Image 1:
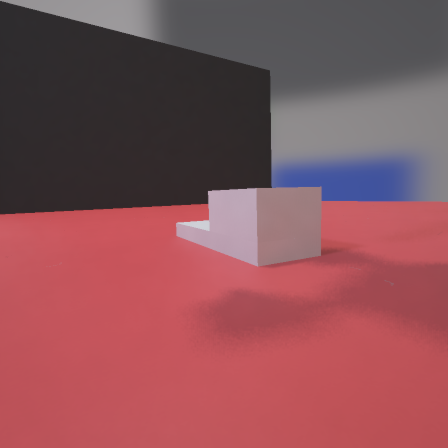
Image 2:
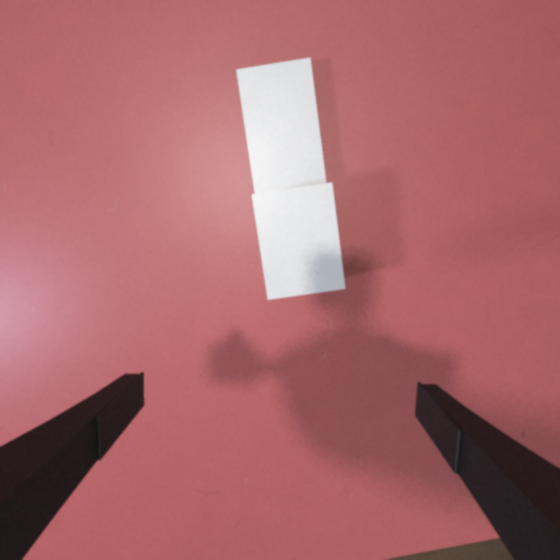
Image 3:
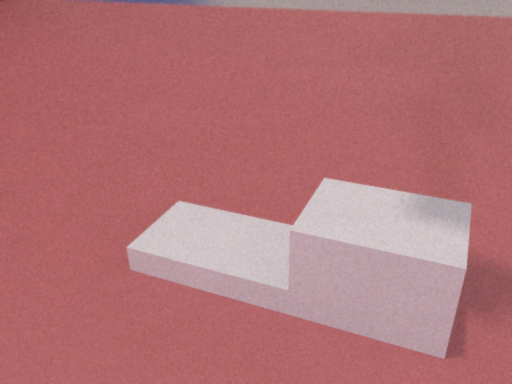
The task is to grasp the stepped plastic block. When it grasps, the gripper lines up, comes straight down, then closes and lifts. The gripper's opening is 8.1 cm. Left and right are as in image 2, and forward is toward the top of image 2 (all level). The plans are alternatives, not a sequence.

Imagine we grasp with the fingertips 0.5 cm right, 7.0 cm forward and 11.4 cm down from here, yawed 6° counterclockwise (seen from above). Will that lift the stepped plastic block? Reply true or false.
true

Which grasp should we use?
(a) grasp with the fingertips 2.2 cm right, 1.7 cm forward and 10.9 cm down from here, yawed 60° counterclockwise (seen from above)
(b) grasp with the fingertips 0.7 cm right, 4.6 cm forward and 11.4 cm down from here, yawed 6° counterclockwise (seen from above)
(b)

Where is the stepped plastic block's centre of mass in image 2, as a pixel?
(293, 209)

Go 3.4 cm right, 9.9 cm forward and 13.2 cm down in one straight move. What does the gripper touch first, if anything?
The stepped plastic block

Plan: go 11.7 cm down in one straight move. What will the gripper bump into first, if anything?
Nothing
